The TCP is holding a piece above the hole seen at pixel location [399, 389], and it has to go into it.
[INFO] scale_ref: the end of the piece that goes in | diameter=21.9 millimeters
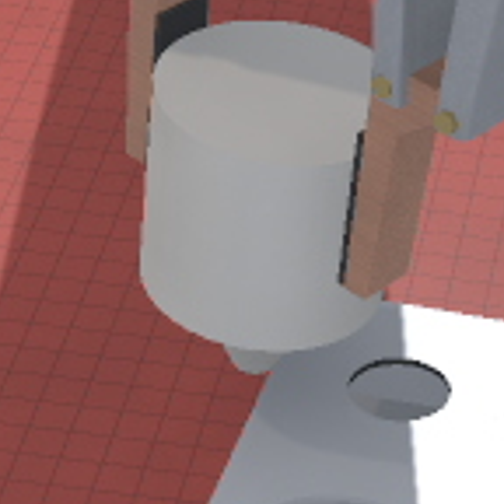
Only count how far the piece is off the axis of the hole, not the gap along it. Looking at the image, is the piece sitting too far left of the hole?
Yes
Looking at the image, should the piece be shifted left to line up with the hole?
No
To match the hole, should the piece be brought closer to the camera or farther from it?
Closer
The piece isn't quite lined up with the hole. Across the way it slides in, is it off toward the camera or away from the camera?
away
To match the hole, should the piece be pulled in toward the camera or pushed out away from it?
Pulled in
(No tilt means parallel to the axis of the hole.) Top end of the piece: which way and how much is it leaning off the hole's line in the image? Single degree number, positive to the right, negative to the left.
5°
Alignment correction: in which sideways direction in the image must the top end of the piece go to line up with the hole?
Left
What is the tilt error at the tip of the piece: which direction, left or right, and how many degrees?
Left, 5°
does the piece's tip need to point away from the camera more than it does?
no
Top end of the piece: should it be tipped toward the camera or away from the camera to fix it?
away
